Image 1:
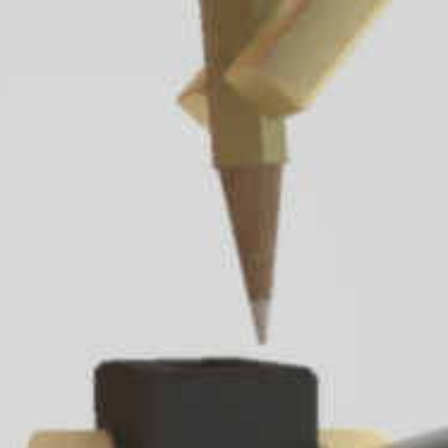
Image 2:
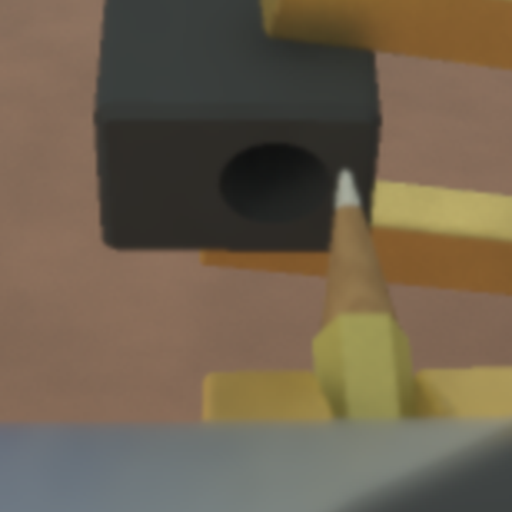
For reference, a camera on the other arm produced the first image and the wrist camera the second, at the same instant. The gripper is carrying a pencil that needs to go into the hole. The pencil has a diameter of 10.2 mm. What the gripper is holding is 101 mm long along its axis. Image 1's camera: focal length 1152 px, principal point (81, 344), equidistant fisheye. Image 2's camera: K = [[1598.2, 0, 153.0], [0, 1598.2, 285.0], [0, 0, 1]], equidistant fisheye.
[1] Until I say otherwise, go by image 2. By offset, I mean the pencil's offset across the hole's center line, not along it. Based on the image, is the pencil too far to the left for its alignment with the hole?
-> No
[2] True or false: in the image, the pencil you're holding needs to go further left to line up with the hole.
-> True
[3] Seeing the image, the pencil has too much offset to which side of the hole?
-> The right
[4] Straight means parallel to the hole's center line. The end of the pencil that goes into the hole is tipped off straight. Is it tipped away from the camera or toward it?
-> toward
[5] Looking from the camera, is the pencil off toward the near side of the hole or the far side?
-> Near side
